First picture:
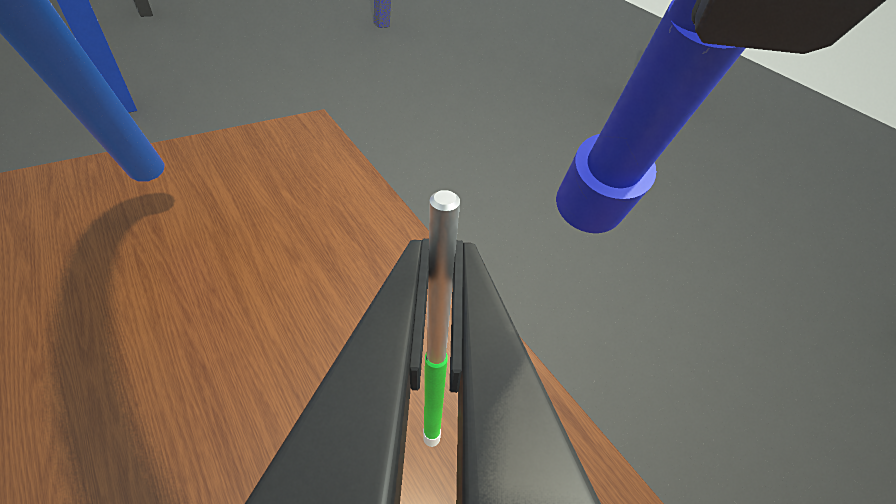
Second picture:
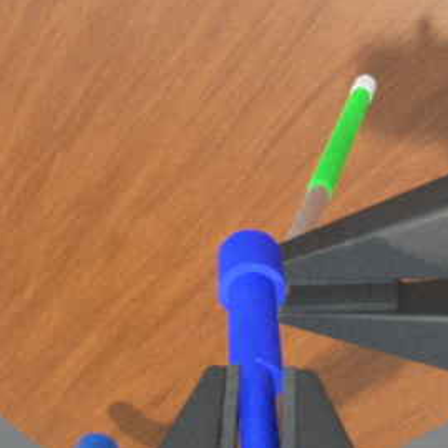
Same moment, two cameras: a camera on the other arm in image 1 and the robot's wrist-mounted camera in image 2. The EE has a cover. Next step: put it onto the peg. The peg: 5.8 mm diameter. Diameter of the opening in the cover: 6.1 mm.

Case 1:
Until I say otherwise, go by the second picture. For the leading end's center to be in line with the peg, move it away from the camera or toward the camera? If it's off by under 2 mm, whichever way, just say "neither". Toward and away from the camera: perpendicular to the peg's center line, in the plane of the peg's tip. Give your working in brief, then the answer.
The second picture: leading end at (249, 257), peg at (255, 338)
The first picture: leading end at (589, 203), peg at (445, 197)
Let g be the gap along the axis, d the offset away from the second picture's camera, and s the offset to the right in the second picture
s ≈ -7.7 mm
In the second picture it looks -12.9 mm out along the axis: 0.7 g + 0.71 d + 0.03 s = -12.9
In the first picture it looks 24.0 mm across the axis (right is positive): -0.84 d - 0.55 s = 24.0
Solving: g = 5.8 mm, d = -23.5 mm
So: Away
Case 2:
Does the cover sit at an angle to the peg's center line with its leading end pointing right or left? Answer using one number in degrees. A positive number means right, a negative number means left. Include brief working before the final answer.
Leading end at (249, 257)
30 mm back along its center line: (255, 368)
If it were straight, that would be at (191, 371)
The difference has a component of 56.7 px right
At about 6.84 px/mm, that's 56.7 / 6.84 = 8.3 mm
Its tail end leans asin(8.3 / 30) = 16° that way, so its leading end points left
So: -16
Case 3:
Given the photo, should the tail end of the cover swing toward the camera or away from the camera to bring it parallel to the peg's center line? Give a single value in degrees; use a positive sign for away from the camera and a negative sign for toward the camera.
10
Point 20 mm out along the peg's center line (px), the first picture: (450, 95)
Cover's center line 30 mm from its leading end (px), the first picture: (692, 48)
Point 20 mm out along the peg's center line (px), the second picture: (226, 406)
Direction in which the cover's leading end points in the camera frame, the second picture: [-0.05, -0.67, 0.74]
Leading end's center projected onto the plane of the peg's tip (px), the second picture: (258, 239)
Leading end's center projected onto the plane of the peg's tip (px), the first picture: (579, 228)
